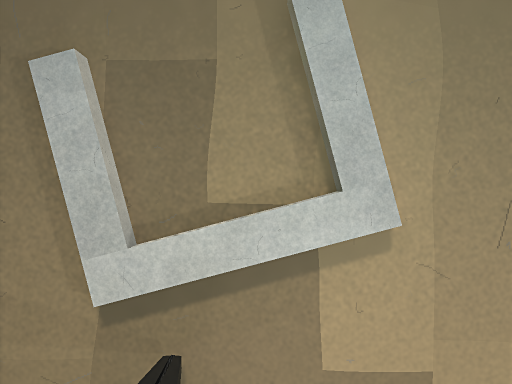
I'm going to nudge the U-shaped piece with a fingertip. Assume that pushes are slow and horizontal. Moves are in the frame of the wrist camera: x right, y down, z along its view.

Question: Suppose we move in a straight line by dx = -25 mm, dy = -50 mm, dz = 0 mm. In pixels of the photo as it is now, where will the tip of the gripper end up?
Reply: (112, 238)

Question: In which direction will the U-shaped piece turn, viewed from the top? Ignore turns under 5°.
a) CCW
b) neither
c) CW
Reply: c

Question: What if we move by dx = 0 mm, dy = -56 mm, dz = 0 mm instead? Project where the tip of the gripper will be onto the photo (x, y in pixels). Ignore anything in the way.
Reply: (173, 225)
